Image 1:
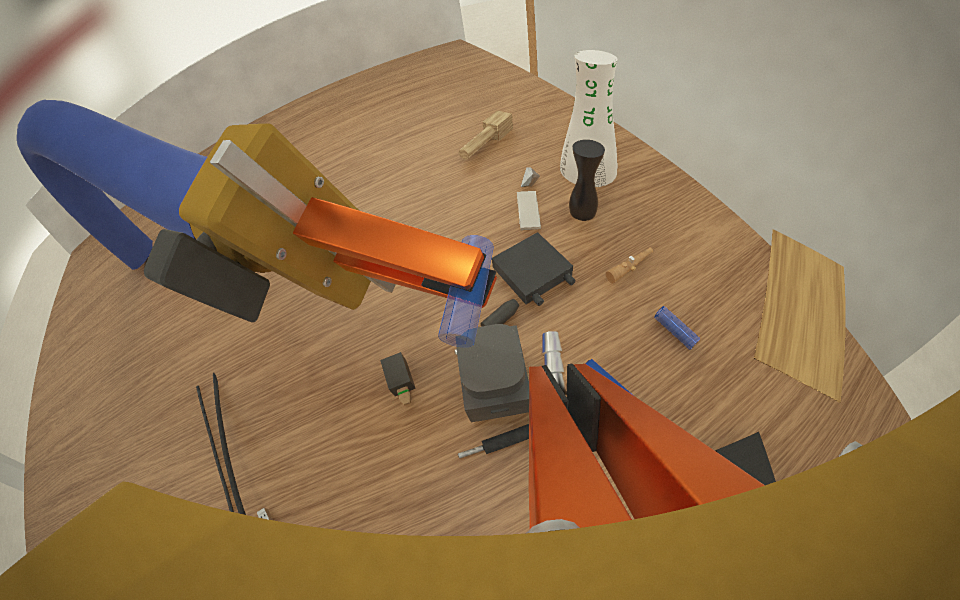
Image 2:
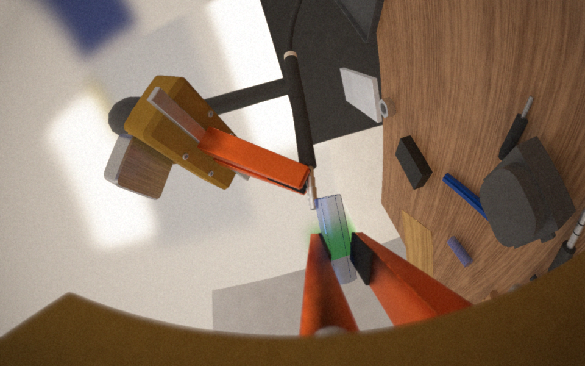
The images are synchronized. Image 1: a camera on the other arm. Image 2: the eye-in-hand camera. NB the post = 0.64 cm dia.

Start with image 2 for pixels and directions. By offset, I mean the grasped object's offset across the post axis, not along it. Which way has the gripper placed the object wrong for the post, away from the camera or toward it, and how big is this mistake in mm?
Toward the camera, 30 mm.
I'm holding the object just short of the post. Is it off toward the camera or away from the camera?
It's off toward the camera.
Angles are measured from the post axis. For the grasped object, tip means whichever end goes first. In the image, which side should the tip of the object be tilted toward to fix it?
Right
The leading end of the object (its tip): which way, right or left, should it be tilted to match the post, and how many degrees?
Right, 3°
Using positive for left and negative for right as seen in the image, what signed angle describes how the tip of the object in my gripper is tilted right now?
3°
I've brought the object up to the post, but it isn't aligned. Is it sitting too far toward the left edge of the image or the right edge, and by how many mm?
The right edge, 8 mm
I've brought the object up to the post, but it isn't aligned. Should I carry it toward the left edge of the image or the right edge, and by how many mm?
The left edge, 8 mm
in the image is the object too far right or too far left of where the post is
too far right
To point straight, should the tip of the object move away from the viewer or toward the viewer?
away
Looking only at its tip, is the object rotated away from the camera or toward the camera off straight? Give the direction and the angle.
Toward the camera, 12°
